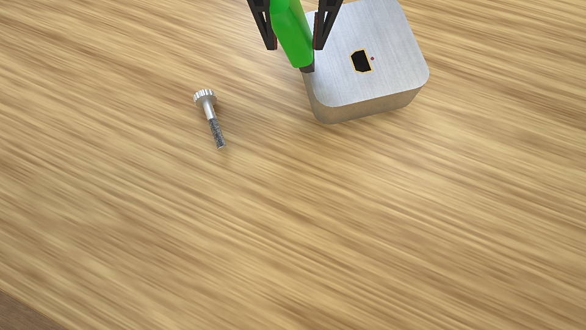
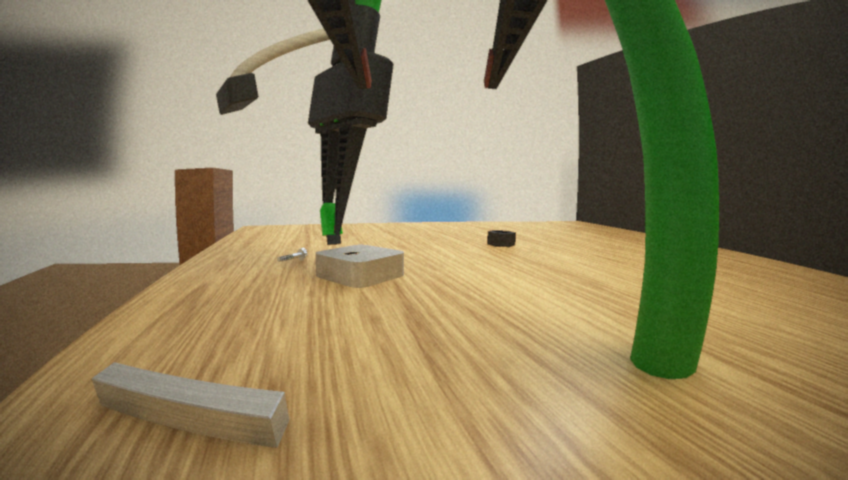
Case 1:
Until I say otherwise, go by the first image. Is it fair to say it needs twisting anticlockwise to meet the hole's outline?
Yes

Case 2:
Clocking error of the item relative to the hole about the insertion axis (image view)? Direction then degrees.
CW 14 deg

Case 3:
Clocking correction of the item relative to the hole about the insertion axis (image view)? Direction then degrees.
CCW 14 deg

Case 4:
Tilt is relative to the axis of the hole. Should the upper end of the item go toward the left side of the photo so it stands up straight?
No

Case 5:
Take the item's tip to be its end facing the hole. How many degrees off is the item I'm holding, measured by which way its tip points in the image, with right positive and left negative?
17°

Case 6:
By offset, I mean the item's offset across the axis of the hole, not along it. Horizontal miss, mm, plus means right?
-29.8 mm

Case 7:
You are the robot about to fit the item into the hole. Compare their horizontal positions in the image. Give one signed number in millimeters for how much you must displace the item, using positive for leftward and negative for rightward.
-29.8 mm

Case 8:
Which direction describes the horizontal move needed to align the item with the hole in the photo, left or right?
Right

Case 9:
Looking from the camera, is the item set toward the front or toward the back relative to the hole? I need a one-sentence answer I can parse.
It is set toward the front.
